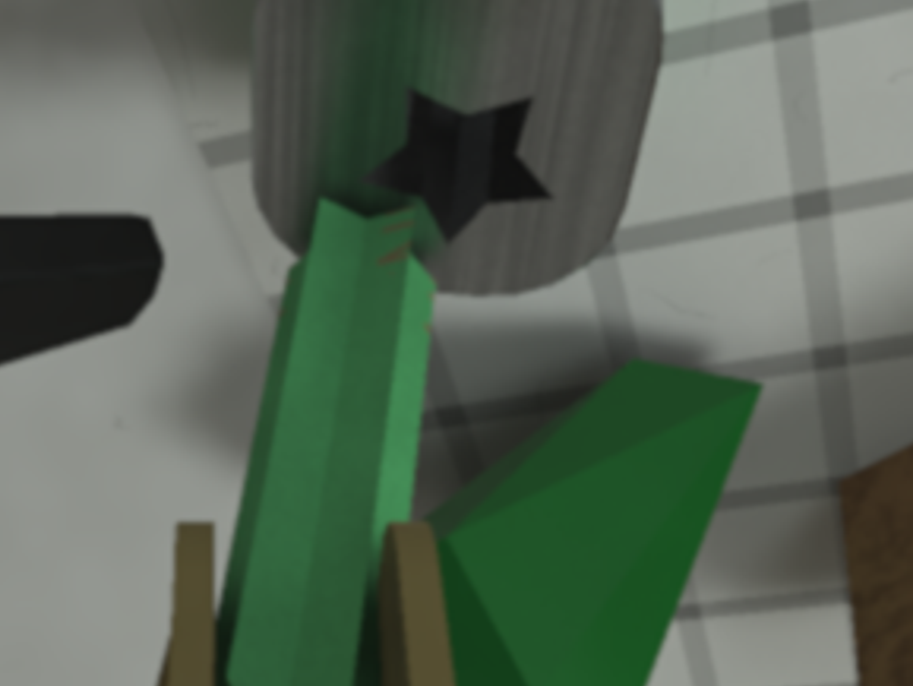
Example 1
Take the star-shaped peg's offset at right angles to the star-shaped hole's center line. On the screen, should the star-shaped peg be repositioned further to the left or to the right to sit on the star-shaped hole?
It should be repositioned further to the right.

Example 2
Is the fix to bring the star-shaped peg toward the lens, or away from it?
Toward the lens, 9.7 mm.

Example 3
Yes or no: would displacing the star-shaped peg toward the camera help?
Yes

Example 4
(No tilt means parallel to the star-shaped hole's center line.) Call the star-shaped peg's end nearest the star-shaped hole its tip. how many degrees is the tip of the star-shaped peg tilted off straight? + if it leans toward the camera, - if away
-3°

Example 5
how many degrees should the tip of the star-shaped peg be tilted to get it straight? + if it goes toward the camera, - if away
+3°

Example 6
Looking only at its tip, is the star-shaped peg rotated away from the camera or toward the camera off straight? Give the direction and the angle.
Away from the camera, 3°
